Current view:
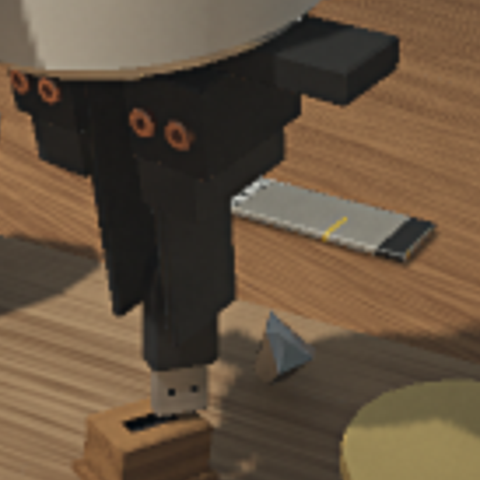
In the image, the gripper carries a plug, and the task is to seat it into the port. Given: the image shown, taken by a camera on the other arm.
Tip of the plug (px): x=179, y=408
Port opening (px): x=149, y=420
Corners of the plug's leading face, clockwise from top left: x=150, y=408, x=200, y=400, x=208, y=409, x=157, y=417
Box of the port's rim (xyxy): [120, 408, 179, 433]
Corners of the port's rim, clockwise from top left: x=120, y=422, x=166, y=408, x=179, y=419, x=132, y=433
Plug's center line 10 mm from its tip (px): x=179, y=368
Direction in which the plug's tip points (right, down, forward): [0.03, 0.92, 0.40]
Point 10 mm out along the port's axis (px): x=153, y=382
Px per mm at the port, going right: 4.5
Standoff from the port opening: 2.5 mm
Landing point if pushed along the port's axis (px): x=178, y=418
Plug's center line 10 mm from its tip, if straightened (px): x=183, y=370

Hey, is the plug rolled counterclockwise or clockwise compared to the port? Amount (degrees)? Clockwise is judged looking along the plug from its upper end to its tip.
Unclear from this view: somewhere between 20° clockwise and 7° counterclockwise. I'd look again from closer, or from another side.

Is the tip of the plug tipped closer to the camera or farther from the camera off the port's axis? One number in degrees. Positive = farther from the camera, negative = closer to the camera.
-5

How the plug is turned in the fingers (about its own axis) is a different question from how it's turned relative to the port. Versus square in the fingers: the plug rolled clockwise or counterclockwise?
Clockwise

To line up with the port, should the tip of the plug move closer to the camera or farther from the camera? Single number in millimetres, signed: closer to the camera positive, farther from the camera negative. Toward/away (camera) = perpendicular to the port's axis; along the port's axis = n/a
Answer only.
2.2

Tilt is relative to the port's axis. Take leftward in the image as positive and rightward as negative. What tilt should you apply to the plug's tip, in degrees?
5°
